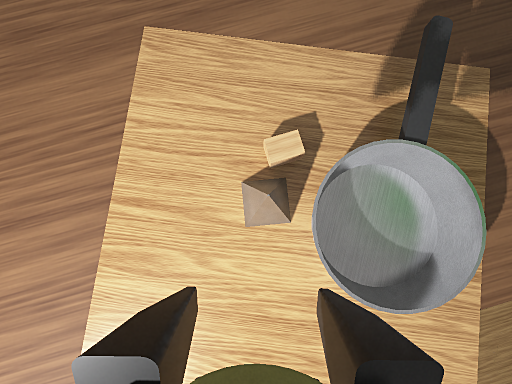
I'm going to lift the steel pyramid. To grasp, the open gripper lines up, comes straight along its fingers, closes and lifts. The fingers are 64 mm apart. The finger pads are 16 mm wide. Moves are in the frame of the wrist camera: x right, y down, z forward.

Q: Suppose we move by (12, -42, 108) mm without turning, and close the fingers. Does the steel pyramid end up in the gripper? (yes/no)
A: no

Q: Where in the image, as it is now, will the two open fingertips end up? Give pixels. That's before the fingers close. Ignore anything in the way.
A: (234, 208) and (305, 209)

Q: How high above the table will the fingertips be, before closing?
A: 67 mm

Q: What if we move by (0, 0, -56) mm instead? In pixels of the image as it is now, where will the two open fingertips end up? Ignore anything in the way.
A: (164, 359) and (351, 361)

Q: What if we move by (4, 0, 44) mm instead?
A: (215, 275) and (309, 276)
